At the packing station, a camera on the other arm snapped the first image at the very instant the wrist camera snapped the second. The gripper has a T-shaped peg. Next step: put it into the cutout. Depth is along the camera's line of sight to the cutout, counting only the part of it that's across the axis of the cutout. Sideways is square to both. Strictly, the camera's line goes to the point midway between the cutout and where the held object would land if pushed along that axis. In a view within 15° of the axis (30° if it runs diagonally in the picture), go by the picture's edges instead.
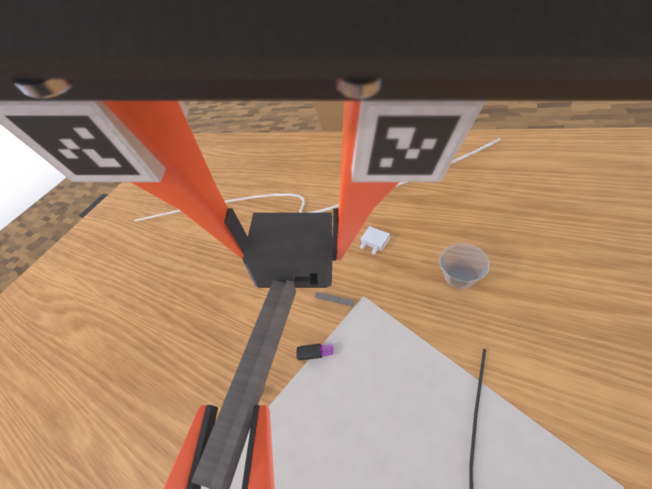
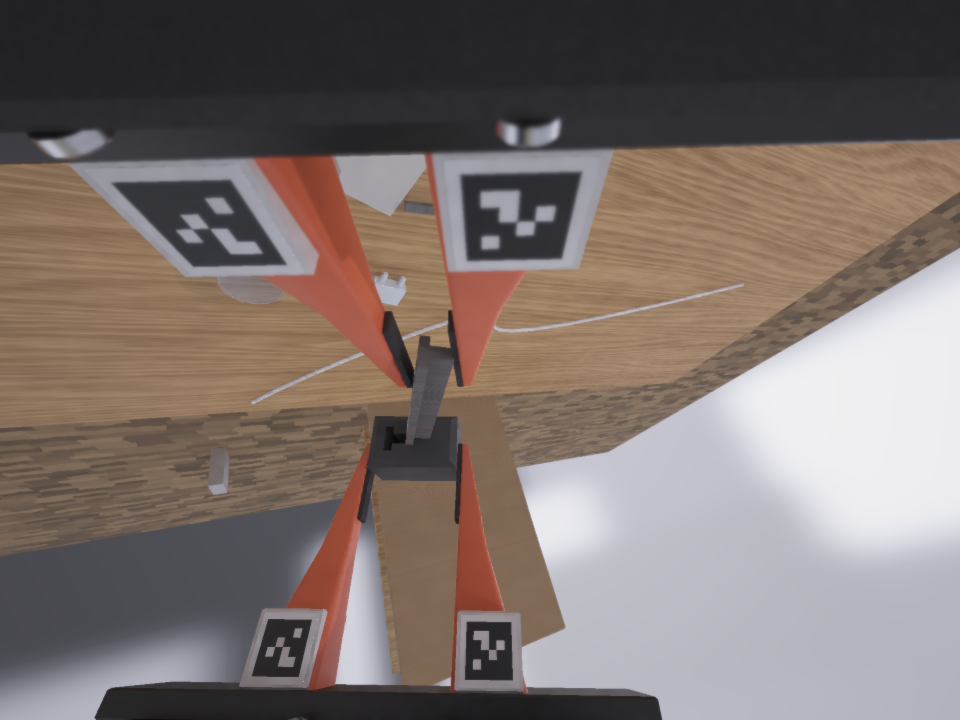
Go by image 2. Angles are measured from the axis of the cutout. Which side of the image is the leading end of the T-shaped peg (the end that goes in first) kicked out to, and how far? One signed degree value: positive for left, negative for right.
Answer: 12°

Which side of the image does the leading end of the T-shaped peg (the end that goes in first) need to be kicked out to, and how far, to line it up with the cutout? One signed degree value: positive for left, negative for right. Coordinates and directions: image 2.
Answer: -12°

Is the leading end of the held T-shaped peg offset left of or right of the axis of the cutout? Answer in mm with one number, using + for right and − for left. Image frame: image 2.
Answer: +7.1

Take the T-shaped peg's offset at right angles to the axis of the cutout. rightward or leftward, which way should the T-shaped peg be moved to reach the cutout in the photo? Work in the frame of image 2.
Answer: leftward
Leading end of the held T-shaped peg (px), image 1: (284, 284)
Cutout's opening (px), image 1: (305, 279)
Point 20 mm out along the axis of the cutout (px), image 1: (302, 334)
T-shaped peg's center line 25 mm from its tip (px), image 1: (258, 354)
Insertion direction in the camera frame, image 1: [0.00, -0.80, 0.59]
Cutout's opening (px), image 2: (396, 438)
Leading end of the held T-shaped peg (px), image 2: (418, 433)
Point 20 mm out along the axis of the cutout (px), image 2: (382, 418)
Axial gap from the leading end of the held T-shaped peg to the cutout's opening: 1.6 mm
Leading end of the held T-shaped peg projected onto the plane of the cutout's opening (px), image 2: (419, 435)
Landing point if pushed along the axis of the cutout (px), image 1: (284, 280)

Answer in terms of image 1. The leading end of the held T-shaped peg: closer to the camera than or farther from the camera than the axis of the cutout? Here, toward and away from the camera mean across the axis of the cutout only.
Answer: Farther

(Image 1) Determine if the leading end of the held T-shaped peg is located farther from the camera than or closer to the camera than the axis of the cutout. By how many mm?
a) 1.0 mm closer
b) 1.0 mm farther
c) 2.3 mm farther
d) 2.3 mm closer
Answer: c
